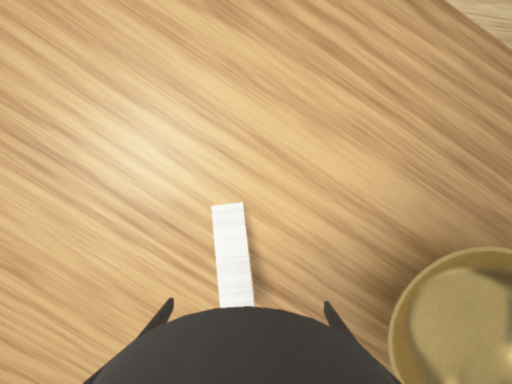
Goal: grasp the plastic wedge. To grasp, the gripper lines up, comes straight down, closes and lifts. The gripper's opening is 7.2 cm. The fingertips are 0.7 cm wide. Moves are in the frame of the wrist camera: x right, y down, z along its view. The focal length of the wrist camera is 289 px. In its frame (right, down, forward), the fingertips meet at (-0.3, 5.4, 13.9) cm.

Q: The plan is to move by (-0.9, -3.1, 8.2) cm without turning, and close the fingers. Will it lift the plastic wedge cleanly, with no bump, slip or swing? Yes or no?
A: No

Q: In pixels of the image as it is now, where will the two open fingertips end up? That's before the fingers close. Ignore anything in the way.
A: (192, 220) and (286, 223)
